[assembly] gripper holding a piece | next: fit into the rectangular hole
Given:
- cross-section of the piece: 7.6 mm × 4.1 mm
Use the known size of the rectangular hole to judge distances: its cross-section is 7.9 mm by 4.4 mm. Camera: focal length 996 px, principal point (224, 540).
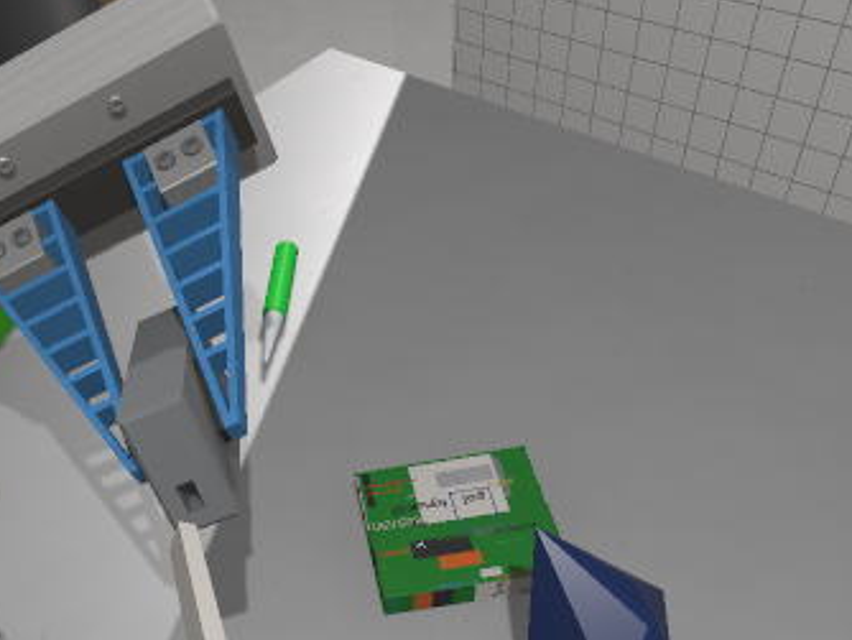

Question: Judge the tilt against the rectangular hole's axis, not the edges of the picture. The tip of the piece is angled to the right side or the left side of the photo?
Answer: It is angled to the left side.
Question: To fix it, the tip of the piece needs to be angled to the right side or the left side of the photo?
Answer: It needs to be angled to the right side.
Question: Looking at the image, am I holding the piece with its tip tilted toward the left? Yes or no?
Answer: Yes
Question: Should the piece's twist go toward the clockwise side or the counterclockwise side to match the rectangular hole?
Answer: counterclockwise
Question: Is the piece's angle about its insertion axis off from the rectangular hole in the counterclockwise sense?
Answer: No.
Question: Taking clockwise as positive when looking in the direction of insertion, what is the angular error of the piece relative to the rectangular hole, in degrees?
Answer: 39°
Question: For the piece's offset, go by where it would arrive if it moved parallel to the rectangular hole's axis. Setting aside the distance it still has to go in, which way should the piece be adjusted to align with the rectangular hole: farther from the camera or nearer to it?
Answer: Nearer
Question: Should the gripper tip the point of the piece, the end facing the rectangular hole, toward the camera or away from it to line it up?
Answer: Toward the camera
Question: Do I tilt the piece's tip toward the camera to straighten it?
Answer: Yes.
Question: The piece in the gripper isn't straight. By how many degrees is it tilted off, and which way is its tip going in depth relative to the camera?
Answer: 5°, tip away from the camera
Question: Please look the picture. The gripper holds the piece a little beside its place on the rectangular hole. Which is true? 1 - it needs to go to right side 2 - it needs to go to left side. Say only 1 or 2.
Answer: 1
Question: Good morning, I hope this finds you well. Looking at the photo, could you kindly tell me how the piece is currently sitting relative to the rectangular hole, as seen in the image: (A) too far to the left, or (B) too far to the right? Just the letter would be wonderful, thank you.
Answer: A
